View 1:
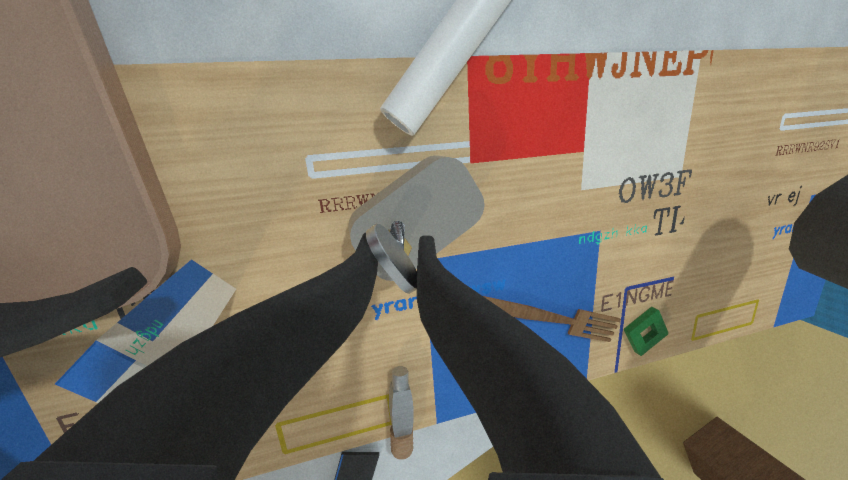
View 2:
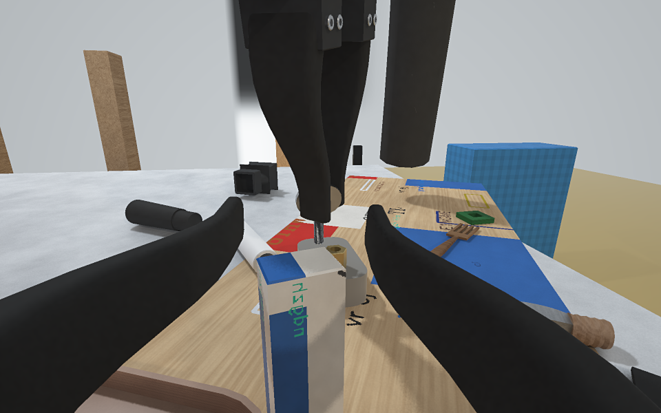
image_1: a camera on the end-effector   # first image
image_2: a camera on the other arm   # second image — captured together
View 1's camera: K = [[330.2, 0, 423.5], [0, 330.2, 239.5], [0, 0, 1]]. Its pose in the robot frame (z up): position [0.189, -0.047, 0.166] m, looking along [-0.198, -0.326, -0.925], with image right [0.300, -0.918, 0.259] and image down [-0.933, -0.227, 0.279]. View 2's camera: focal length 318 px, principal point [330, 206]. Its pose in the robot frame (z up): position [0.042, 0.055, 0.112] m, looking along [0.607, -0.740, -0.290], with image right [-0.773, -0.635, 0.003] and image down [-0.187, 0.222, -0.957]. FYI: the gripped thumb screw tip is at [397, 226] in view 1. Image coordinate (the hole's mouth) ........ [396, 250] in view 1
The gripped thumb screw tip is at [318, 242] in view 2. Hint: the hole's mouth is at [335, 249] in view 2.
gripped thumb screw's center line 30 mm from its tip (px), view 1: [394, 257]
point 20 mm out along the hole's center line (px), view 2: [335, 217]
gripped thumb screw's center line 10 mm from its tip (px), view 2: [318, 228]
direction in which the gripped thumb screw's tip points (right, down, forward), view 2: [-0.01, 0.86, 0.51]
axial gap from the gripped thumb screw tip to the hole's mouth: 2.6 mm
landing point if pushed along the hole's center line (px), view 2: [318, 245]
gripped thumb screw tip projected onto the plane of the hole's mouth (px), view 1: [396, 225]

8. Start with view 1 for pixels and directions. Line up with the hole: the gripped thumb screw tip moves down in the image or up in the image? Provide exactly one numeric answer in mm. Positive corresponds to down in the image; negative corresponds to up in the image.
11.1

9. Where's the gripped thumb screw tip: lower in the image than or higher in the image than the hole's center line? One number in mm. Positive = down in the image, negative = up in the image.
-11.1

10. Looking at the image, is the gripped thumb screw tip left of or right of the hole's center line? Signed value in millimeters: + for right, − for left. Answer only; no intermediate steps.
0.4

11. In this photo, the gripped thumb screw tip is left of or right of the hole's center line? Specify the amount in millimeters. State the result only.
right, 0.4 mm

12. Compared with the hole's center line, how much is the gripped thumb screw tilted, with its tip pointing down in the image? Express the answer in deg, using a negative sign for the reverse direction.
-6

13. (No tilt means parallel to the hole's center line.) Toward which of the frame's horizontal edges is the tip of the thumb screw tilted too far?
Toward the top edge

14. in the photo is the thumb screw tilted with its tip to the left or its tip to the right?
right

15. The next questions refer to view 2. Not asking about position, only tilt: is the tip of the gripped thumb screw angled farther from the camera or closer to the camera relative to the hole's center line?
farther
